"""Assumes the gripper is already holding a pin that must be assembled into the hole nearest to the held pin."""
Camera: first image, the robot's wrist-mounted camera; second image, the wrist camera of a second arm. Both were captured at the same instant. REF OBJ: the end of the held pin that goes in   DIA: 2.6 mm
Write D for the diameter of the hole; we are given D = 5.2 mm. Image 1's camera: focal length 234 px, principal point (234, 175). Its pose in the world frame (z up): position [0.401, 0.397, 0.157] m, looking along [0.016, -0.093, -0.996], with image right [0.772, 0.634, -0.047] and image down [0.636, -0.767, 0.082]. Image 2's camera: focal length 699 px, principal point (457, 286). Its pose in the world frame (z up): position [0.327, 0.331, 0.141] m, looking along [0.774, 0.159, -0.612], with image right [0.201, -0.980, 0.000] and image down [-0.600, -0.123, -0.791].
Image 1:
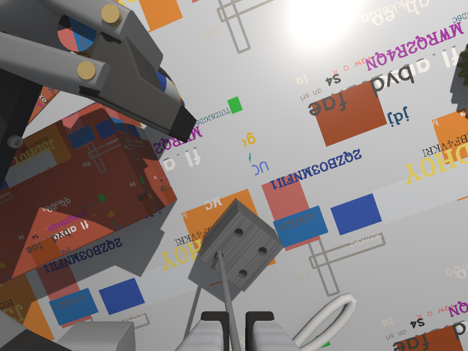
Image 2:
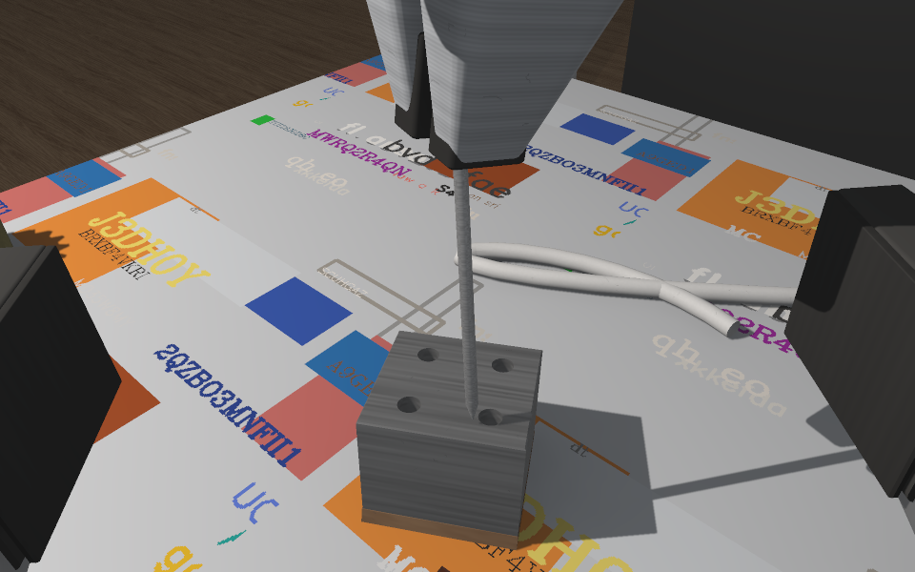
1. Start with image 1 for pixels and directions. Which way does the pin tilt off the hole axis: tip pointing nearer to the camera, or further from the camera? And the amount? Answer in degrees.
further, 1°
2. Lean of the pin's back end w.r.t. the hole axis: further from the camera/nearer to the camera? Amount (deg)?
nearer, 1°
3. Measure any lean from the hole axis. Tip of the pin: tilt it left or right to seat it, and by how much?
Right by 7°
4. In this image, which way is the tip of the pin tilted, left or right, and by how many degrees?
Left, 7 degrees
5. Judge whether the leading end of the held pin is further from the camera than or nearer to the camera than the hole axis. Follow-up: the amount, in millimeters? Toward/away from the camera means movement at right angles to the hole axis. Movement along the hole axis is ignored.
nearer, 4.3 mm
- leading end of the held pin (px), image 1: (218, 249)
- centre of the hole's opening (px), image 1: (218, 255)
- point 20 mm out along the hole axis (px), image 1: (217, 275)
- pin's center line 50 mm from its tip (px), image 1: (229, 311)
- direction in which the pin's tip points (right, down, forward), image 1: [-0.14, -0.12, 0.98]
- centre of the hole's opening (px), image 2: (490, 417)
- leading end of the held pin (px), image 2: (472, 418)
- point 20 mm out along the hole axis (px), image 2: (494, 340)
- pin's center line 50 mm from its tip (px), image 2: (461, 188)
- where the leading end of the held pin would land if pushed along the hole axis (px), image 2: (472, 423)
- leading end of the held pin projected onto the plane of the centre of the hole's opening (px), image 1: (218, 248)
